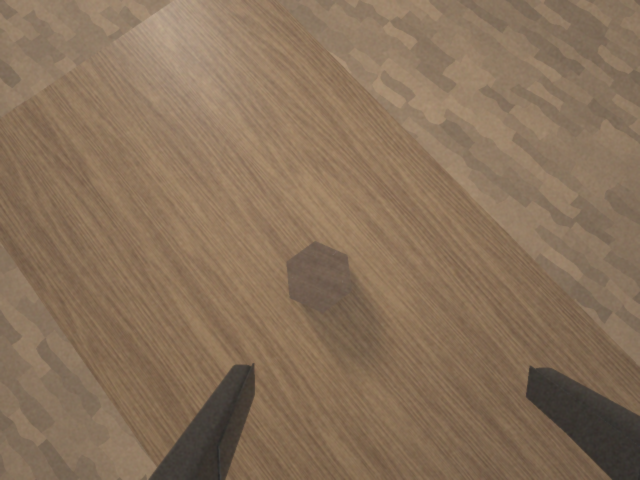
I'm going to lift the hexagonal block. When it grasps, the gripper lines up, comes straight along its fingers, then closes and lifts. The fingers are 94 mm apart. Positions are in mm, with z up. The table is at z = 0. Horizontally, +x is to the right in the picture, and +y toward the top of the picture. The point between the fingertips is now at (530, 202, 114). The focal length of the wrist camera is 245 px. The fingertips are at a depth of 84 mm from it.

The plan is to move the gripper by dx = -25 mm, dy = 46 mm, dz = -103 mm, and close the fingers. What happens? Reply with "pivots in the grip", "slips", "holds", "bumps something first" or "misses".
holds

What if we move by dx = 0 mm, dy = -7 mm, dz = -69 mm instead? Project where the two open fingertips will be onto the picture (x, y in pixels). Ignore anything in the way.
(283, 344) and (434, 346)

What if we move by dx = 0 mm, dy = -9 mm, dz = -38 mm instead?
(274, 365) and (464, 367)

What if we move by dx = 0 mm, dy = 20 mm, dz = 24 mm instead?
(234, 332) and (594, 336)
